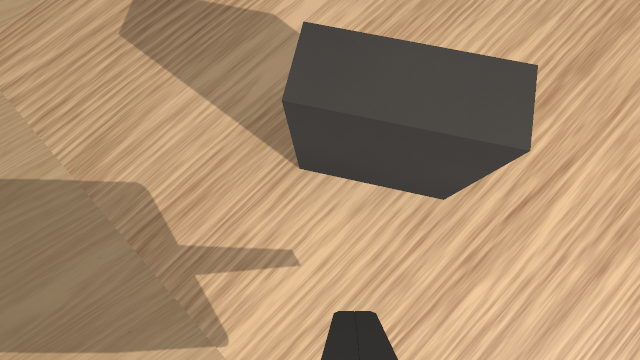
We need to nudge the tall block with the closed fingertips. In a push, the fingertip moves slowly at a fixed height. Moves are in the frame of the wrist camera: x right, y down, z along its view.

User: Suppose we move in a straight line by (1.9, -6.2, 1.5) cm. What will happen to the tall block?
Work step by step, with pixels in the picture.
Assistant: The push goes from (354, 314) to (399, 141).
In the picture, it goes mostly up.
The center of mass is at (388, 129). Projected to the push's height, it's at (384, 140).
The push's line passes right of the center of mass.
Pushing up, right of the center of mass, turns it counterclockwise.
Answer: It slides, and turns counterclockwise by about 20° (seen from above).
